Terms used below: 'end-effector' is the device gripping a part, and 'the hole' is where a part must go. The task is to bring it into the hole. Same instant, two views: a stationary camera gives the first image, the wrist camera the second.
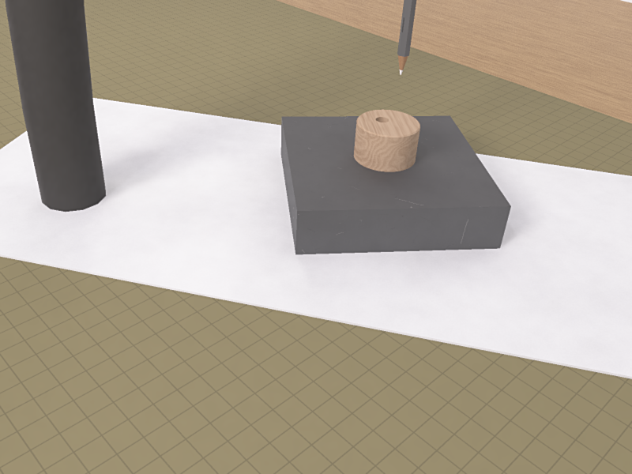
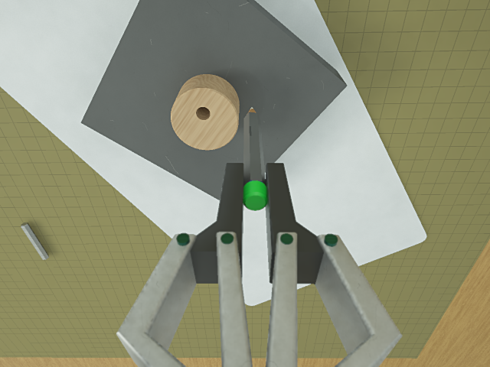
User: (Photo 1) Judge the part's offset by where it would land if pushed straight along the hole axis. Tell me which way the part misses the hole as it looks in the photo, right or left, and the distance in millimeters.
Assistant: Right, 11 millimeters

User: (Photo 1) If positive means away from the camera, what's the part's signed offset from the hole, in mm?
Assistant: +38 mm

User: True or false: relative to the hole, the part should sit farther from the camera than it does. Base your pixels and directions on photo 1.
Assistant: False
